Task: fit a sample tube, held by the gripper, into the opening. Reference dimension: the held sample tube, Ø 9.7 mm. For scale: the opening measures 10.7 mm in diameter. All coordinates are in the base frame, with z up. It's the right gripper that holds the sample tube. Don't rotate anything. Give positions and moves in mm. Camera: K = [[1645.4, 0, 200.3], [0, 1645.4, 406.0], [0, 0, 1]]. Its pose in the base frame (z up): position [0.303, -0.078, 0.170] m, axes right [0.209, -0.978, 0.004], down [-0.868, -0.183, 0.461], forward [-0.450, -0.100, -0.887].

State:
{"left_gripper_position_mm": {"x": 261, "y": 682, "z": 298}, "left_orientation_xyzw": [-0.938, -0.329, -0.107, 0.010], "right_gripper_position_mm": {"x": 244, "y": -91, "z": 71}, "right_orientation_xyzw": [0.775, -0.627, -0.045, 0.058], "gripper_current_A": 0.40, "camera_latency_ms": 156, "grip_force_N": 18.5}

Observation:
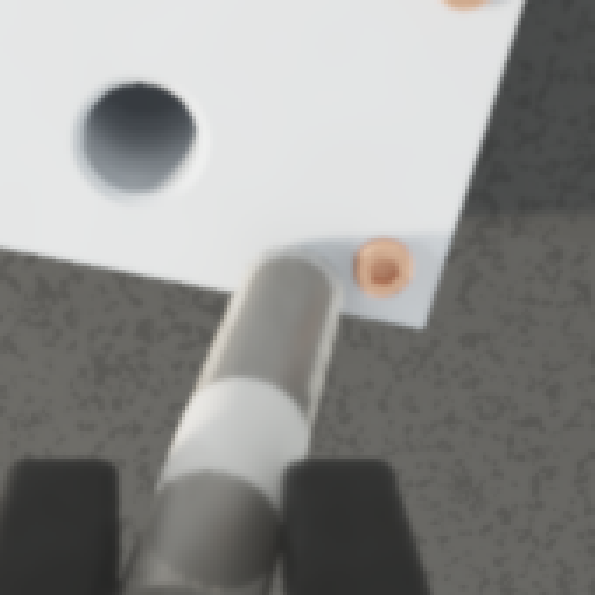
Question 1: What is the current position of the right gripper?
{"x": 244, "y": -91, "z": 71}
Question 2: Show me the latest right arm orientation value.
[0.775, -0.627, -0.045, 0.058]
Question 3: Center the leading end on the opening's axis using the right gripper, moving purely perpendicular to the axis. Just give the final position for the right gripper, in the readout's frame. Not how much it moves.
{"x": 255, "y": -74, "z": 71}
